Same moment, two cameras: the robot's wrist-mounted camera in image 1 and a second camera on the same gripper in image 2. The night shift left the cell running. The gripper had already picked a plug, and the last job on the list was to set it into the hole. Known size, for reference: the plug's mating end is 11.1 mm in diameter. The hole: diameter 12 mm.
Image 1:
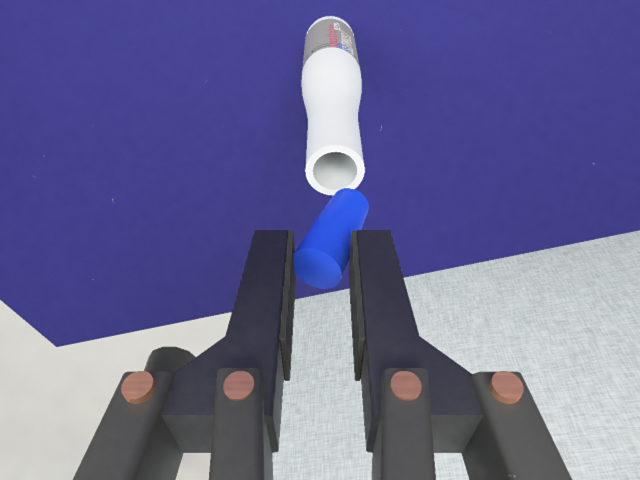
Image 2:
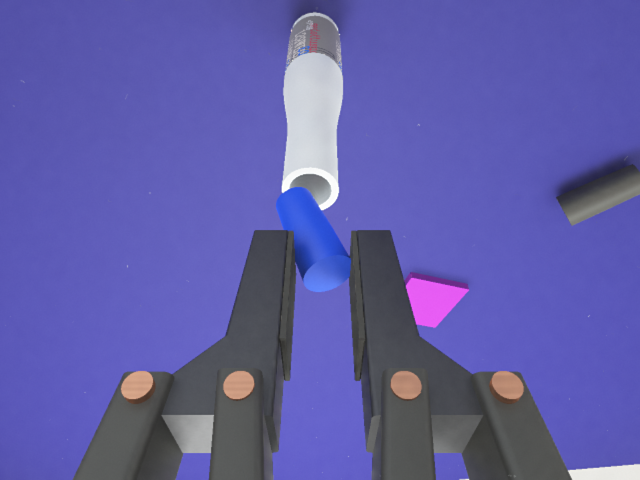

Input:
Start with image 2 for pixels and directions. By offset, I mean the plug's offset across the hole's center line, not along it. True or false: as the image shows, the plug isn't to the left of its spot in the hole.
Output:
False

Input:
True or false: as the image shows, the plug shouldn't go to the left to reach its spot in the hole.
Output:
True

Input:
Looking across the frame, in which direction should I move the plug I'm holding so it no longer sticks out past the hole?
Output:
To the right.

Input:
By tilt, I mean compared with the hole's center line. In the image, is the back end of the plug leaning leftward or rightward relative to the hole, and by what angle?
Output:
Rightward, 20°

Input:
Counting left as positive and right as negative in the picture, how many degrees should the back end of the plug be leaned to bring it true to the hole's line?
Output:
20°

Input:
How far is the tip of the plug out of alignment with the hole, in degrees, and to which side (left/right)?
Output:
20 degrees, left

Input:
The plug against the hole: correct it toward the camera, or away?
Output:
away
